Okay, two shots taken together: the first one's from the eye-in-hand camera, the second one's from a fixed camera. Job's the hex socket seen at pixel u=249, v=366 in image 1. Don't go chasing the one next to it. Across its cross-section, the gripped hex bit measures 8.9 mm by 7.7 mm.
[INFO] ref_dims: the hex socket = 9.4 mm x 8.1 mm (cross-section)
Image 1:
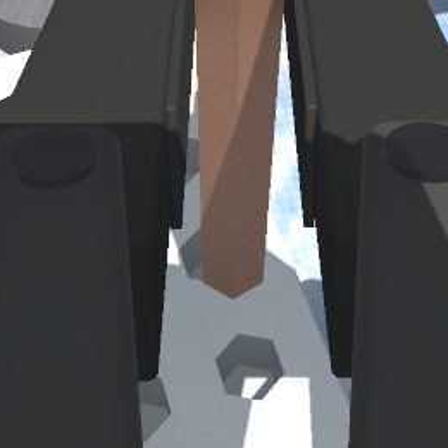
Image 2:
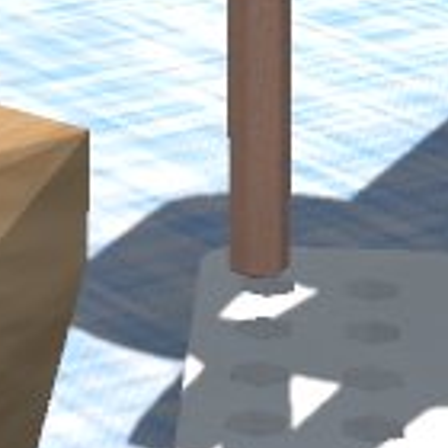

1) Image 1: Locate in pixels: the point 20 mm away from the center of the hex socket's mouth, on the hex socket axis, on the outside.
x=249, y=299
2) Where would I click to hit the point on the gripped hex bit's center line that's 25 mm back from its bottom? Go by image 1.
x=234, y=171
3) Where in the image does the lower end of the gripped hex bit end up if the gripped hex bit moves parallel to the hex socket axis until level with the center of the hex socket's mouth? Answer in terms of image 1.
x=233, y=309
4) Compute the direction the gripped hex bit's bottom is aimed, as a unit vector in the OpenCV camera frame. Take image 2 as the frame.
[0.04, 0.97, 0.23]
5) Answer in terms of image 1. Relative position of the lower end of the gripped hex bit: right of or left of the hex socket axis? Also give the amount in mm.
2 mm left
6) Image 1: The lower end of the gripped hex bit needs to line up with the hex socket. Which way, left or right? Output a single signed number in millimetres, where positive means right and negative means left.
2
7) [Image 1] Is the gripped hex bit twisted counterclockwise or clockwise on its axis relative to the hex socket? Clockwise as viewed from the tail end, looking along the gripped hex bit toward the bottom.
Clockwise
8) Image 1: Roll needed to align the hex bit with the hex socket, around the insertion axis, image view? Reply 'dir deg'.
ccw 18
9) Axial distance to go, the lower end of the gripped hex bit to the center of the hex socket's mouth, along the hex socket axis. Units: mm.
12 mm
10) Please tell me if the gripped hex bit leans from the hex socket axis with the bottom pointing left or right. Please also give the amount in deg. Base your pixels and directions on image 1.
1° left
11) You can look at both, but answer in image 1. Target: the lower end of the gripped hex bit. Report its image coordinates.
x=232, y=267
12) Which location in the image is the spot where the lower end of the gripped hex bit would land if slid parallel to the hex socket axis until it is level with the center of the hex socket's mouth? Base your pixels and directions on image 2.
x=258, y=349
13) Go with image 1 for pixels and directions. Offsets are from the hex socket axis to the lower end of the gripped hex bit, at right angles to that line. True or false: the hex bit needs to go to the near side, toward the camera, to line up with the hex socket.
True
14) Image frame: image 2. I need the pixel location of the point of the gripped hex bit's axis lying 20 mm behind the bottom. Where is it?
x=259, y=136
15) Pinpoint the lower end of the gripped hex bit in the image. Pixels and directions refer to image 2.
x=259, y=270
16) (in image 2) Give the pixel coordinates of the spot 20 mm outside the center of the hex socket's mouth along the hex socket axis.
x=265, y=200
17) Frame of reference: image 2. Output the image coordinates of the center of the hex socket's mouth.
x=263, y=328
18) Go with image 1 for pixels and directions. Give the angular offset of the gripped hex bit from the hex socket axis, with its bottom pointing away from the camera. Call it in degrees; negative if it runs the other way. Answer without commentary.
2
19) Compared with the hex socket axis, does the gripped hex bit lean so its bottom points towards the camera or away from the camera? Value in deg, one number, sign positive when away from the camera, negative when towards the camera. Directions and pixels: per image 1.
2
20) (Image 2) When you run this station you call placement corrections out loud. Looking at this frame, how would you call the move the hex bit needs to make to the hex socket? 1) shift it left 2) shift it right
2
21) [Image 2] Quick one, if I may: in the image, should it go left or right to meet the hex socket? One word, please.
right
